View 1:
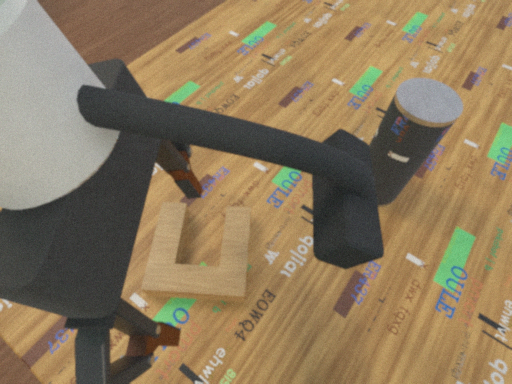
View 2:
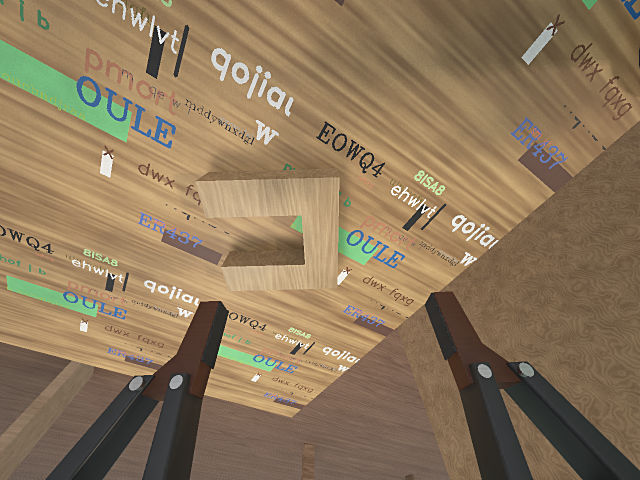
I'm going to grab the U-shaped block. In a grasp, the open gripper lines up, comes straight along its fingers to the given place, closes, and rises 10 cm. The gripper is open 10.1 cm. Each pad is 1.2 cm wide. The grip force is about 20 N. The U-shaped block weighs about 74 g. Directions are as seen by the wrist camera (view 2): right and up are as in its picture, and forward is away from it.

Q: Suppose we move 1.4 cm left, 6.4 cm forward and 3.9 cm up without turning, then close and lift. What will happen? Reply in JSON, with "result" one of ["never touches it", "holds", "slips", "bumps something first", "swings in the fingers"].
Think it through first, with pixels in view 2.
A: Open fingertips: [240, 232] and [370, 227]
Their height above the table: 0.8 cm
Way in: clear.
The fingers overlap it by 1.6 cm from their tips.
Width at the pads: 2.5 cm
Once gripped, the pads press on it head-on.
Weight: about 74 g
Center of mass: [286, 234]
The pads can hold that.
Answer: {"result": "holds"}

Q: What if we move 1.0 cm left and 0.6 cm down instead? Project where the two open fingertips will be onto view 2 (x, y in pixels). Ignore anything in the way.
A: [205, 318] and [407, 310]

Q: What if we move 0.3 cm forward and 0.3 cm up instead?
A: [228, 299] and [425, 291]

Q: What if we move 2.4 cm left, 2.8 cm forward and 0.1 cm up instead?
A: [205, 292] and [368, 285]

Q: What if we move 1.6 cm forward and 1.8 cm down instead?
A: [236, 330] and [414, 323]
